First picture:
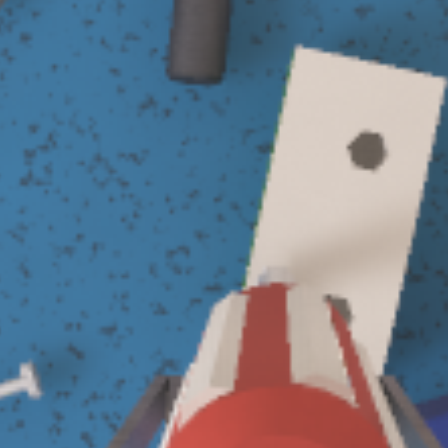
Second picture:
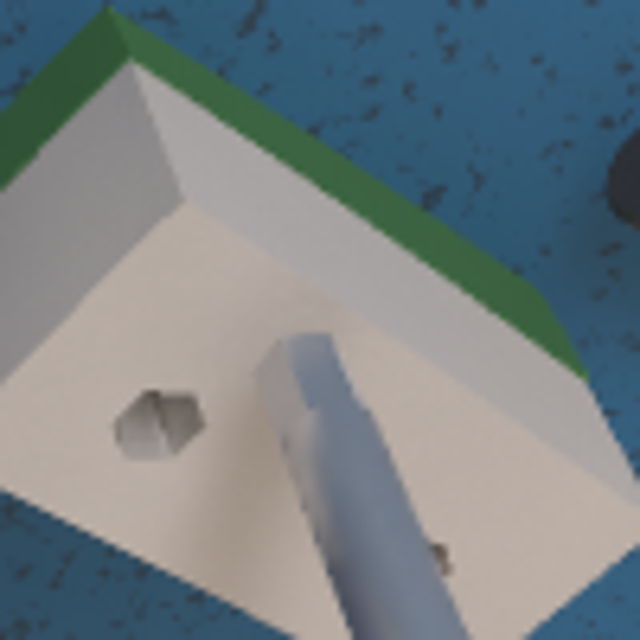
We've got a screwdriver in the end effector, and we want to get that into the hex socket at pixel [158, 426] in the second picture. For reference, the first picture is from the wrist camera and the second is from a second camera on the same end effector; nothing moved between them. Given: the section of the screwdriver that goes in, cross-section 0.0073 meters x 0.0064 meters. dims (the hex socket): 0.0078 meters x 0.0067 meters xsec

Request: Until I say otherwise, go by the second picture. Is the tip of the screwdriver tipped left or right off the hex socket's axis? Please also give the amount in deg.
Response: 0 deg

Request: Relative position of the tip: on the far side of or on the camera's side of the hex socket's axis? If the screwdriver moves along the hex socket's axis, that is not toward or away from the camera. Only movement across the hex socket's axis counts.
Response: Camera's side

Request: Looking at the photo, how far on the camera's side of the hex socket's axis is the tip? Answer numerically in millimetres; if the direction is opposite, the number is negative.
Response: +2

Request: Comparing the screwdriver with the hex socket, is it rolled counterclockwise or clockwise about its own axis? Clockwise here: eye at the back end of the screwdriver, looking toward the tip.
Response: Counterclockwise
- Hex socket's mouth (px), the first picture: [333, 315]
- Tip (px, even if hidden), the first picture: [276, 283]
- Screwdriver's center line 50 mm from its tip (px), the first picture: [277, 321]
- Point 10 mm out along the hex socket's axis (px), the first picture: [335, 322]
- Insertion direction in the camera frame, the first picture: [0.00, -0.05, 1.00]
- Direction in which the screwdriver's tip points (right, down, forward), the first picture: [0.00, -0.06, 1.00]
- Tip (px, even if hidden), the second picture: [298, 363]
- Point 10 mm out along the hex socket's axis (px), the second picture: [186, 505]
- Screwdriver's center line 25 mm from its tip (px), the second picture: [383, 570]
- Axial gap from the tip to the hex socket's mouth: 2 mm
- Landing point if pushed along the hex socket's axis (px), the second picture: [293, 350]
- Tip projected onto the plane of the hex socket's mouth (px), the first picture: [276, 282]

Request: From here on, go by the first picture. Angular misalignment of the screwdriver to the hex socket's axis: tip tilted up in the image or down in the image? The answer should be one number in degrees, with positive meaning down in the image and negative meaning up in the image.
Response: -1

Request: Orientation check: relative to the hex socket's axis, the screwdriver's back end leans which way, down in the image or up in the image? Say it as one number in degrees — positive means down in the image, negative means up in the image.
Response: +1

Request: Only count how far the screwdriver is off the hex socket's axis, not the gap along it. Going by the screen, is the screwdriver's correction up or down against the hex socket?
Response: The correction is down on the screen.

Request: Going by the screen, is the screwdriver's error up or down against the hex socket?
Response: The error is up on the screen.
